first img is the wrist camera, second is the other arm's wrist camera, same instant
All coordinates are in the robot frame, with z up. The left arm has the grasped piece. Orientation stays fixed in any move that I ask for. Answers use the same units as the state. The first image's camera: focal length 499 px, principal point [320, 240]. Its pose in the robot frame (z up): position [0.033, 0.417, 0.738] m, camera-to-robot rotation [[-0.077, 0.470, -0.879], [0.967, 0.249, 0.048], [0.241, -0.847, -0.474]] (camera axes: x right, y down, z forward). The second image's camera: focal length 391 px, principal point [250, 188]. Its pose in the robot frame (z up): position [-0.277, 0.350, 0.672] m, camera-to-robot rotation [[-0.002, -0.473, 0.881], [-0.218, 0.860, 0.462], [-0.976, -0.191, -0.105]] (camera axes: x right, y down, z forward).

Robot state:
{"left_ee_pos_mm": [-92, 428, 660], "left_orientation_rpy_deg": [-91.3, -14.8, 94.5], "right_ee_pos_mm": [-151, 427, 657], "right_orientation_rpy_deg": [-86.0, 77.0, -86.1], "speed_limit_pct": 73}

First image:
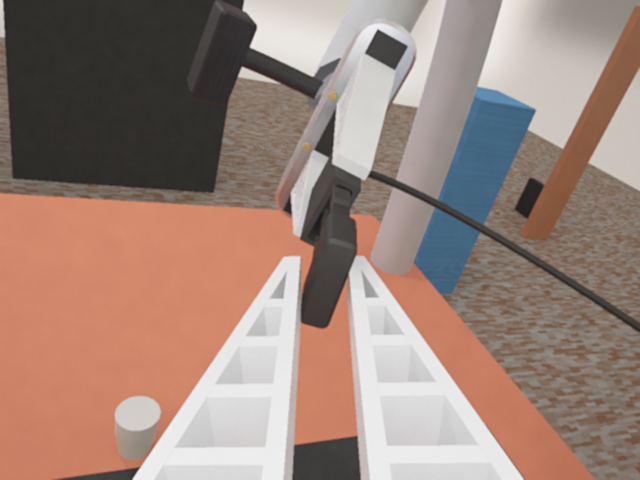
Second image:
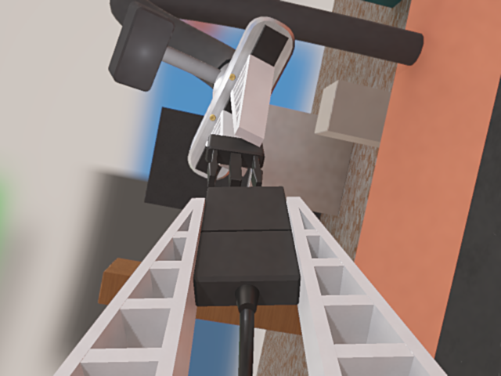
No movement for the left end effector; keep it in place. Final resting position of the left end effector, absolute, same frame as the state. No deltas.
[-92, 428, 660]
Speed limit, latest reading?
73%
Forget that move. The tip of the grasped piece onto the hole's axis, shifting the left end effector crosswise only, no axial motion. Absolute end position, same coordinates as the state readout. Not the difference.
[-92, 428, 655]
